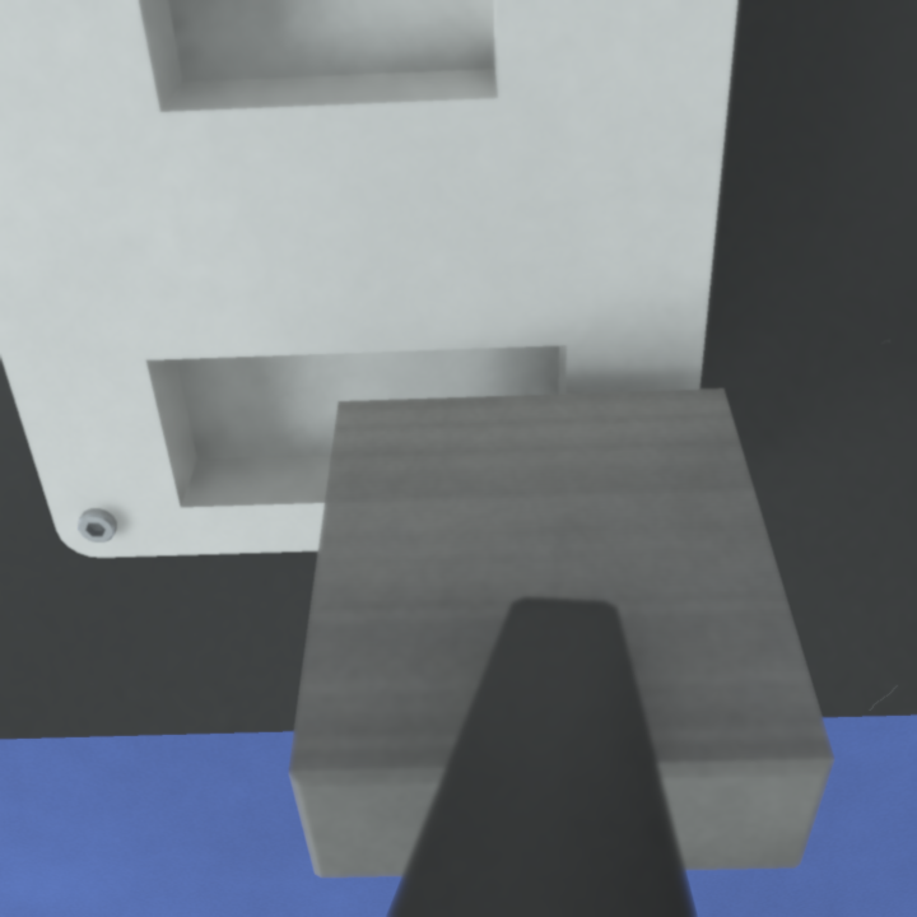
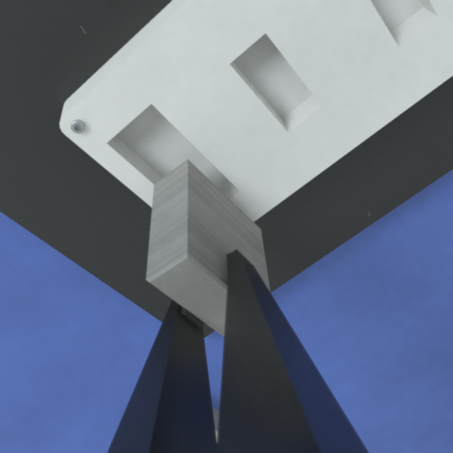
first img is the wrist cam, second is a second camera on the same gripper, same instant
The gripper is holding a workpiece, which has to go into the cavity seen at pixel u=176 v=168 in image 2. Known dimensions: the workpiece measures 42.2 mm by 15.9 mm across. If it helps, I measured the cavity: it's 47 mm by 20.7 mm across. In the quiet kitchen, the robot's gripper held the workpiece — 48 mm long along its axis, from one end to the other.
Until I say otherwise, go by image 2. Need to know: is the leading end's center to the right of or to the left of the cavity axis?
Right
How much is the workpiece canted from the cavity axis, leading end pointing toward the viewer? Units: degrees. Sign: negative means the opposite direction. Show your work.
If it were straight, the workpiece would be seen about 35° from end-on
It's seen about 39° from end-on
Its tail end leans 39 - 35 = 4° away from the viewer, so its leading end points toward the viewer
Answer: 4
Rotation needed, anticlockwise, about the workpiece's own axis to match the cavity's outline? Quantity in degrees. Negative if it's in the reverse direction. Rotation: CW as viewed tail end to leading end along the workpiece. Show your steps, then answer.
Across its leading end, its midline runs from (194, 215) to (224, 195)
Matched to the cavity, that would run from (194, 215) to (224, 195)
So it's rolled about 0°
Answer: 0
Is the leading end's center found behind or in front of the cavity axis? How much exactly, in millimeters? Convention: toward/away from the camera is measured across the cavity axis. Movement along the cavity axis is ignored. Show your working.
Image 2: leading end at (209, 206), cavity at (176, 168)
Image 1: leading end at (529, 445), cavity at (363, 430)
Let g be the gap along the axis, d the offset away from image 2's camera, and s the offset to the right in image 2
s ≈ 9.4 mm
In image 2 it looks 15.3 mm out along the axis: 0.51 g + 0.86 d - 0.04 s = 15.3
In image 1 it looks 19.1 mm across the axis (right is positive): 0.93 d + 0.36 s = 19.1
Solving: g = 2.2 mm, d = 16.9 mm
Answer: 16.9 mm behind
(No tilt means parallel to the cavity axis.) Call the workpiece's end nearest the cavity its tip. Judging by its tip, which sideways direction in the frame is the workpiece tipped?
Right
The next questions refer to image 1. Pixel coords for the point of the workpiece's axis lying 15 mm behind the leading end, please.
(536, 538)
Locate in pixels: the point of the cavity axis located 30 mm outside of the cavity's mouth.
(340, 605)
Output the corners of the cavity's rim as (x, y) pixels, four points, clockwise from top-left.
(145, 360), (566, 345), (564, 495), (180, 507)
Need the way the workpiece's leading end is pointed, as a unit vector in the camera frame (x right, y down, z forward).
[0.00, -0.66, 0.75]
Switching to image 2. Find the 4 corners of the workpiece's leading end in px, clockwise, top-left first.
(157, 182), (187, 160), (257, 227), (228, 245)
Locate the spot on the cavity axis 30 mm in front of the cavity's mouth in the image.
(183, 217)
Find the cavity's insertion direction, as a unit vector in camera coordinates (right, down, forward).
[-0.14, -0.59, 0.79]
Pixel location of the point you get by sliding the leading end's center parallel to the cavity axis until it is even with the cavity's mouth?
(208, 202)
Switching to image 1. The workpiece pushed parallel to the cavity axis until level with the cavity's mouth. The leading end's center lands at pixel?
(528, 433)
